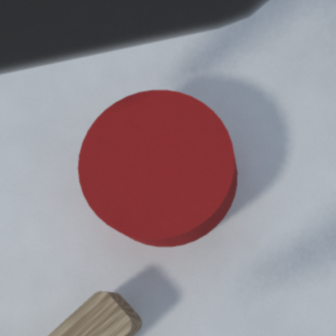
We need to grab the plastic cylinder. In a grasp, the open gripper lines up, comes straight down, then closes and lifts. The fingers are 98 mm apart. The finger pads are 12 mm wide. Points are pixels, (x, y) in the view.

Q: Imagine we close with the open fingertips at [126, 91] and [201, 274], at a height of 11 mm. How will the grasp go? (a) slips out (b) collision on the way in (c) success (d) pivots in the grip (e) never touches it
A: c
